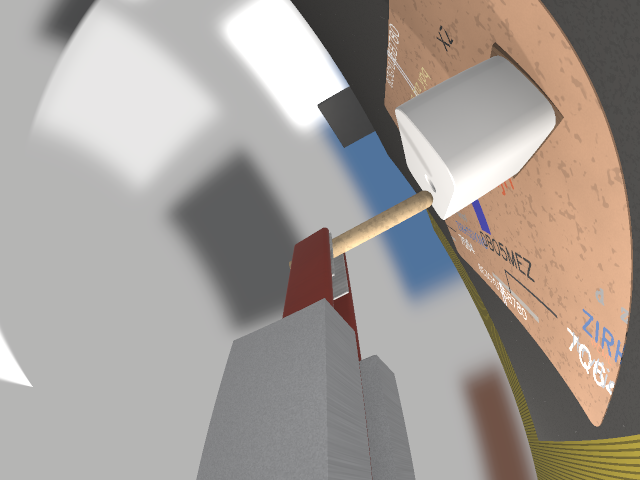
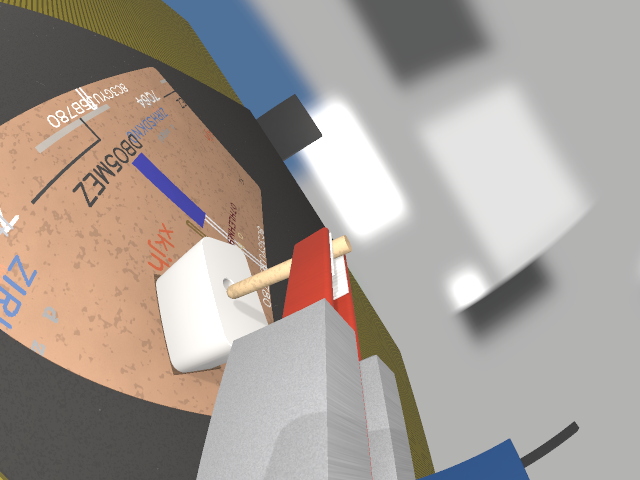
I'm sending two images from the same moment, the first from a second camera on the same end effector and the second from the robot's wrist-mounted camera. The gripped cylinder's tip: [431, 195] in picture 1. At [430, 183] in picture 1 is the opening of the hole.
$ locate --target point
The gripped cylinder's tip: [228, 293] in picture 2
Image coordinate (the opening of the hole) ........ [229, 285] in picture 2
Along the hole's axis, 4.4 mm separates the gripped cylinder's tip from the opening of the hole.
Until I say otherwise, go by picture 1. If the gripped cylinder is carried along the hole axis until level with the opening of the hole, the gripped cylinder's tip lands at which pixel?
[439, 190]
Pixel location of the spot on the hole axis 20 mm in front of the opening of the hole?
[397, 203]
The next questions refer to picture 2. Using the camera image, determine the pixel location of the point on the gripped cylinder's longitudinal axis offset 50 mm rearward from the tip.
[301, 263]
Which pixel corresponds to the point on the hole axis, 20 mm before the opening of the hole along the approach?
[251, 270]
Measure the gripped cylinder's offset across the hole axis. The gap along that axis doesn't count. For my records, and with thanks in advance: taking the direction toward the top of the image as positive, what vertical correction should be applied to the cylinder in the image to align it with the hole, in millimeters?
+4.1 mm
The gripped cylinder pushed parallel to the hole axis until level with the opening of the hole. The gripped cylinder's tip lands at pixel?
[224, 297]
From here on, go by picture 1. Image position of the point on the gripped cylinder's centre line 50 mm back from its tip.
[338, 245]
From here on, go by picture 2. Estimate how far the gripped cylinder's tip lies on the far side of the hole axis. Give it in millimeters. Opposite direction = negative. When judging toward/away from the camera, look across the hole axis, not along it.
-10.6
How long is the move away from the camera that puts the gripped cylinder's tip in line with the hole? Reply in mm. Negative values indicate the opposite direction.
10.6
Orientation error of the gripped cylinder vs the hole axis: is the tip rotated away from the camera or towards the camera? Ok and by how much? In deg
Away, 3°
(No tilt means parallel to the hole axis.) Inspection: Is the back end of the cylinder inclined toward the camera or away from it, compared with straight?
The back end is inclined 3° toward the camera.
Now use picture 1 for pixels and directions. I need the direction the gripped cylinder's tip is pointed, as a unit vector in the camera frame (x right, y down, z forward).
[0.87, -0.47, -0.16]
